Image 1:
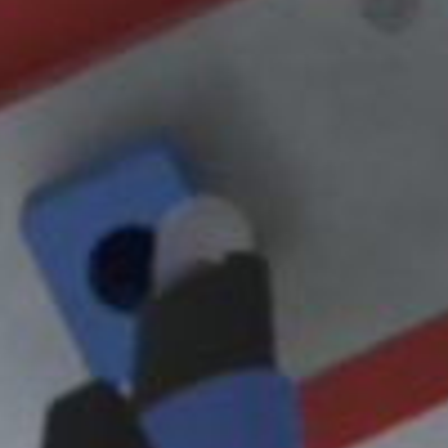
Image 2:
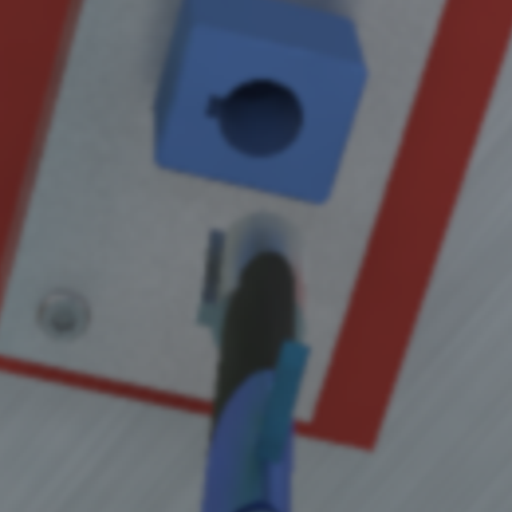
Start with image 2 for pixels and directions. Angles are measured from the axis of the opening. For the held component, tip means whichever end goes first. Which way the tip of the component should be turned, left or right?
It should be turned to the left.
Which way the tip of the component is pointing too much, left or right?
It points too much to the right.
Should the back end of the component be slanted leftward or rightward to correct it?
It should be slanted rightward.
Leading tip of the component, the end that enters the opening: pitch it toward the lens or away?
Toward the lens
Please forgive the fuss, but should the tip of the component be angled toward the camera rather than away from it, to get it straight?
Yes
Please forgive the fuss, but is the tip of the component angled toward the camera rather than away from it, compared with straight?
No
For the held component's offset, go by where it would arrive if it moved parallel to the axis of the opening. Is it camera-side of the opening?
No.
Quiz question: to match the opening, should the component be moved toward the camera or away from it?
Toward it
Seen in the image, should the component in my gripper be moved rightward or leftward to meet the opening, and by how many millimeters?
Rightward, 1 mm
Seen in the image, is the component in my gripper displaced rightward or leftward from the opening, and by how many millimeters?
Leftward, 1 mm
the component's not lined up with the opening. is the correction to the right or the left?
to the right
